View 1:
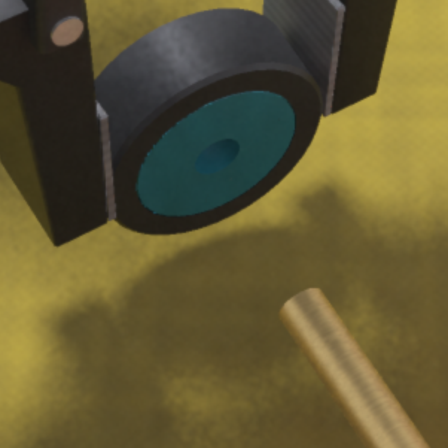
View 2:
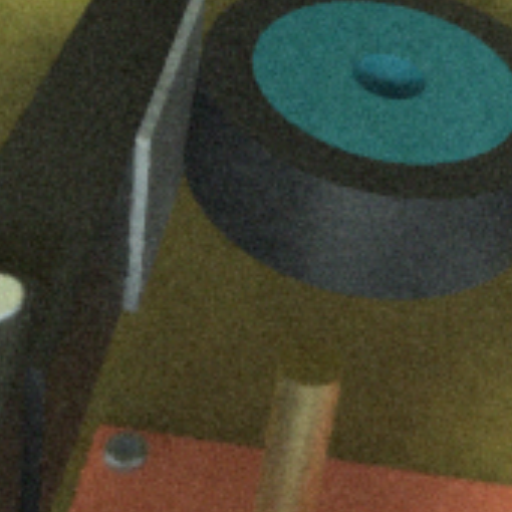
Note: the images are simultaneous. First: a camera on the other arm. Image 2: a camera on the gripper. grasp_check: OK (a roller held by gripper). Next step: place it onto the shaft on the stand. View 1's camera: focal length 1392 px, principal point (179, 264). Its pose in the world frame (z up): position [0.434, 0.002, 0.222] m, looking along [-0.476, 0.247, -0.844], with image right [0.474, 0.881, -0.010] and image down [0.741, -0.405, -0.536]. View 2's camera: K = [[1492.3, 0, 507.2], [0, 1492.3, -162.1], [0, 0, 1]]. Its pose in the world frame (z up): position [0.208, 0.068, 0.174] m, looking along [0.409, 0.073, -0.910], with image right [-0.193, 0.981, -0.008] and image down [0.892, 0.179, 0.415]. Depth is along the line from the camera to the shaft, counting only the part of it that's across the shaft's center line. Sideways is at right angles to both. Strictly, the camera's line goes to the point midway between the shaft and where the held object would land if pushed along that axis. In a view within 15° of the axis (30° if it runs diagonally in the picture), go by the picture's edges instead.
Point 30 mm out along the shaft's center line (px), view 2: (348, 165)
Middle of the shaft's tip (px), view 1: (300, 304)
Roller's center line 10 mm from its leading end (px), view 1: (190, 114)
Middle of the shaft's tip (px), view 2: (311, 362)
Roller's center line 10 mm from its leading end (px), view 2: (382, 102)
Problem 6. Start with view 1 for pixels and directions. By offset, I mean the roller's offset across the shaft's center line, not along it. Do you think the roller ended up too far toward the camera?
Yes
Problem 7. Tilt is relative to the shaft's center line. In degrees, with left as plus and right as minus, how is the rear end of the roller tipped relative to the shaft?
-2°
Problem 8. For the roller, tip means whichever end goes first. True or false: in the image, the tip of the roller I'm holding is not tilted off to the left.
False
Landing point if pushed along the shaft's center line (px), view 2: (326, 375)
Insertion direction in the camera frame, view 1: [0.47, 0.74, -0.48]
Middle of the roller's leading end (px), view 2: (364, 175)
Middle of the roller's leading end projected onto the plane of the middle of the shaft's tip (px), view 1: (311, 293)
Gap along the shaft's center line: 30.2 mm
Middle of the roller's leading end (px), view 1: (217, 156)
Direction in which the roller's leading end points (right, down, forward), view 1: [0.44, 0.76, -0.49]
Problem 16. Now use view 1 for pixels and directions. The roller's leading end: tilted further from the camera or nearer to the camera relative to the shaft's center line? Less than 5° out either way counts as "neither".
neither
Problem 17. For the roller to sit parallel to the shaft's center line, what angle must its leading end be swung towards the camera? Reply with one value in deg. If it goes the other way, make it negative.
-1
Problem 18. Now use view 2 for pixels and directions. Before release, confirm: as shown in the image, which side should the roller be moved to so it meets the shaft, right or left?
Left
